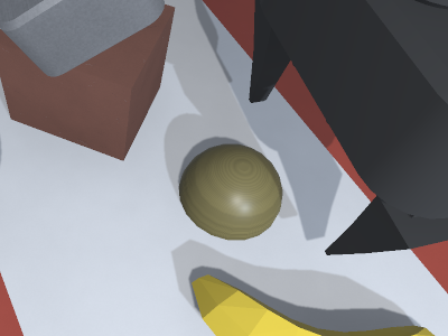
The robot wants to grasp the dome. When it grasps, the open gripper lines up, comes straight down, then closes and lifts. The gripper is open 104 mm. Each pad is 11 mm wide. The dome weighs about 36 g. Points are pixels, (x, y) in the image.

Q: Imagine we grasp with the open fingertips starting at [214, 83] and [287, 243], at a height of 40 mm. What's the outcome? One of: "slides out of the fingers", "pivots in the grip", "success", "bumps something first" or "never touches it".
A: never touches it
